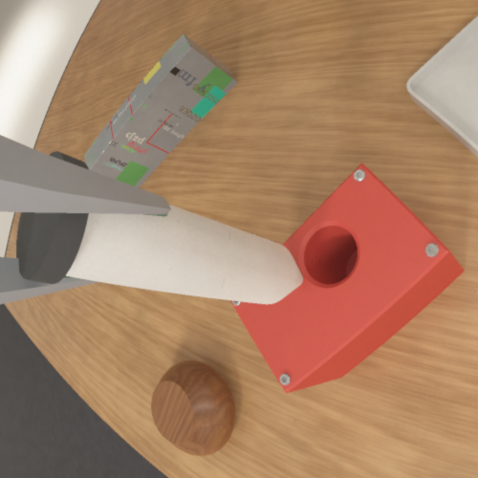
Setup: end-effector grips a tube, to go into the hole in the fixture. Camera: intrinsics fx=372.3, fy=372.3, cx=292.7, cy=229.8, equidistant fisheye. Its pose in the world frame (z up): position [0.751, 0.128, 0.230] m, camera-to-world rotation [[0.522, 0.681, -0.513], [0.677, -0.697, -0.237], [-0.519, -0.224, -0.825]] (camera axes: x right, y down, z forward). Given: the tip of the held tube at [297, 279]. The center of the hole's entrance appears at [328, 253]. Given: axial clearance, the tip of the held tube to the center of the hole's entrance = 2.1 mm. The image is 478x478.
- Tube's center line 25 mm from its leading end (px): [268, 272]
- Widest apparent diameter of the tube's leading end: 14 px
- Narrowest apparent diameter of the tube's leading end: 12 px
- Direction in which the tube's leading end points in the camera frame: [0.52, 0.22, 0.83]
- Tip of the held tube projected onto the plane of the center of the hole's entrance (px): [299, 279]

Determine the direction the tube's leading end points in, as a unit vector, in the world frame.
[0.00, 0.00, -1.00]

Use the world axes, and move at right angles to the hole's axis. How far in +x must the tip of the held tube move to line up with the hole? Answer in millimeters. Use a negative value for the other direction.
+1

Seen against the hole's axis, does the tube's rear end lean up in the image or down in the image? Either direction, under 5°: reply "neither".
neither

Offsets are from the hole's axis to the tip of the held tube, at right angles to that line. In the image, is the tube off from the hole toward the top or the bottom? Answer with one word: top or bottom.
bottom

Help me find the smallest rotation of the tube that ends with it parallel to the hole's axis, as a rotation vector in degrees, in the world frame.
[0, 0, 0]

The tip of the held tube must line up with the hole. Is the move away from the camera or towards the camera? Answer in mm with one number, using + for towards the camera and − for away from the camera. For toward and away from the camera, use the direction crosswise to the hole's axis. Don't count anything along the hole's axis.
+12

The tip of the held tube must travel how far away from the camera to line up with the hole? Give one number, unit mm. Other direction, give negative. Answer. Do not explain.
-12
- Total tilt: 0°
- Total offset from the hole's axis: 20 mm
